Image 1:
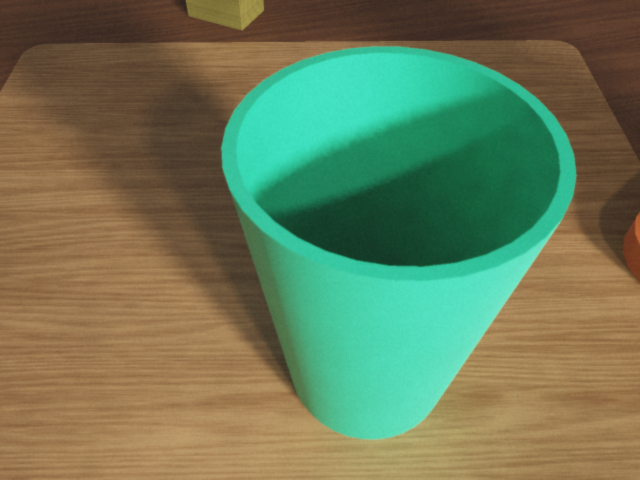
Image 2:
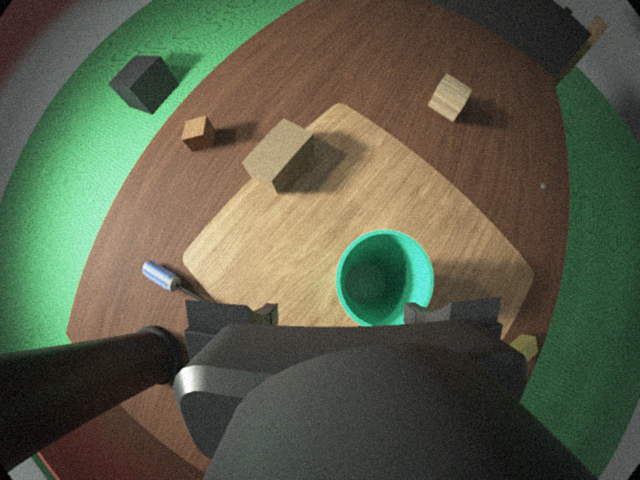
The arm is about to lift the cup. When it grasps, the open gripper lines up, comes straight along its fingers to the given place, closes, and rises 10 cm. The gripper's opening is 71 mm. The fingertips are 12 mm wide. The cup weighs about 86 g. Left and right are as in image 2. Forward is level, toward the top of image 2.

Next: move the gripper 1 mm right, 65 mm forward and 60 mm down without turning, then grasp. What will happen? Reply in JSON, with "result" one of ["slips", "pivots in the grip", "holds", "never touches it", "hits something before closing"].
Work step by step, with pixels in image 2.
Open fingertips: [294, 227] and [378, 227]
Their height above the table: 111 mm
Way in: a finger hits the cup at [379, 234].
Answer: {"result": "hits something before closing"}
